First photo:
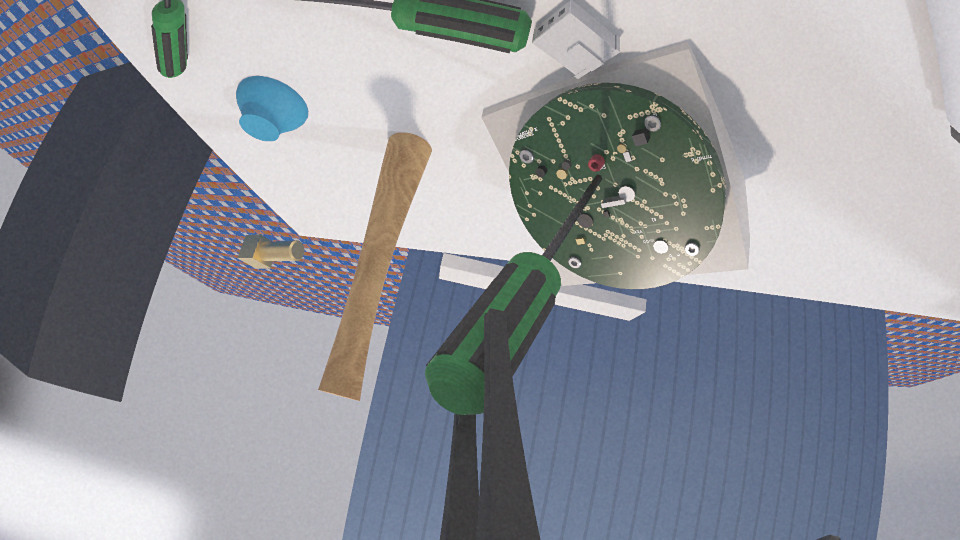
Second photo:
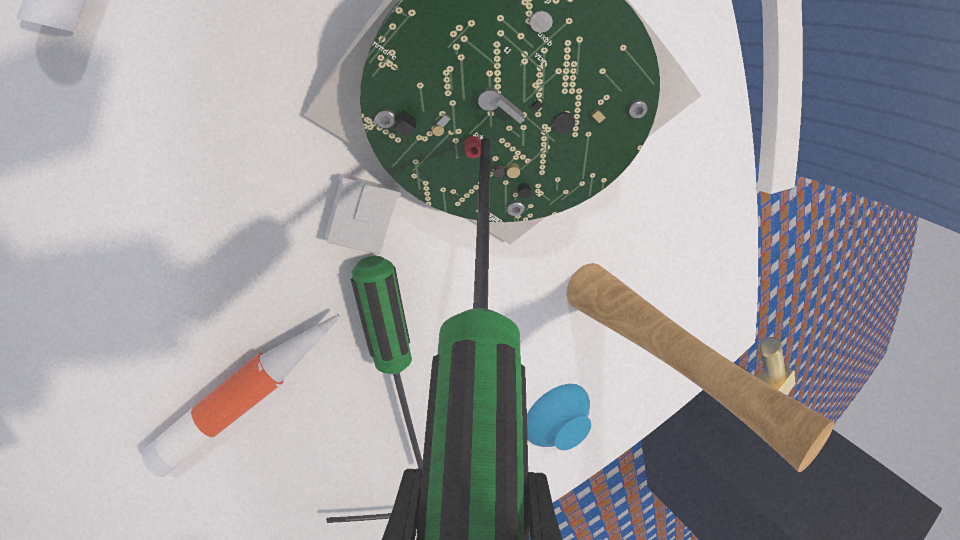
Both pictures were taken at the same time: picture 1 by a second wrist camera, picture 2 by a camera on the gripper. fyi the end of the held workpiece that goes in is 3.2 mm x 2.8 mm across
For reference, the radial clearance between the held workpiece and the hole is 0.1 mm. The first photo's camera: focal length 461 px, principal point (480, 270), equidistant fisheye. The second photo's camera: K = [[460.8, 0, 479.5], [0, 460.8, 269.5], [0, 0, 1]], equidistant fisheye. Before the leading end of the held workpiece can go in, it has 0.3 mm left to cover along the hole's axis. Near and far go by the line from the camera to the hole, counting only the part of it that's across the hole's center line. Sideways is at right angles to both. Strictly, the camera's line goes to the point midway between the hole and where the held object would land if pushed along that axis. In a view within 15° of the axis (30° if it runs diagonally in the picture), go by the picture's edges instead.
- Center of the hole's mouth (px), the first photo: (594, 165)
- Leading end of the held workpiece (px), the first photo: (598, 177)
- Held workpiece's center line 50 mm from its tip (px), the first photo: (560, 236)
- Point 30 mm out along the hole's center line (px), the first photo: (569, 201)
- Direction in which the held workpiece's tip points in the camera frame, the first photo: [0.45, -0.54, 0.71]
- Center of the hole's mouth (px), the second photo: (473, 151)
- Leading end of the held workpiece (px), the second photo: (485, 141)
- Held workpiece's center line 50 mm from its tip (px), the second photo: (482, 252)
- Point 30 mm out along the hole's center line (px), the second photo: (480, 210)
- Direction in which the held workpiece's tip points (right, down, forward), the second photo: [0.03, -0.73, 0.68]
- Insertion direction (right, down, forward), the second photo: [-0.07, -0.74, 0.67]
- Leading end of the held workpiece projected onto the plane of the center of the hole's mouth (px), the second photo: (485, 140)
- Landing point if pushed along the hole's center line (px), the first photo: (599, 177)

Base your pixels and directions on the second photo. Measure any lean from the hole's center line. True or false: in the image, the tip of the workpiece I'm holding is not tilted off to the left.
True

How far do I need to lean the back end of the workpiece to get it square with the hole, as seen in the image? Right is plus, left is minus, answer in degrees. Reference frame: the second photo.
5°

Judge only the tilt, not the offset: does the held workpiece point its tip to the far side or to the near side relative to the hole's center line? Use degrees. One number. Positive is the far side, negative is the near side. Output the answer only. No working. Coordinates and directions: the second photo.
1

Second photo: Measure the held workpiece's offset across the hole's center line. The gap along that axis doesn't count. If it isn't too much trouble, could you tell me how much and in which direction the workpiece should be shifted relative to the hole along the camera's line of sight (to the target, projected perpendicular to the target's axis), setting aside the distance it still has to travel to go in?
3 mm away from the camera

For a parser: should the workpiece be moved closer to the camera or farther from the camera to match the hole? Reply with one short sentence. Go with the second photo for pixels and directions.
It should be moved farther from the camera.
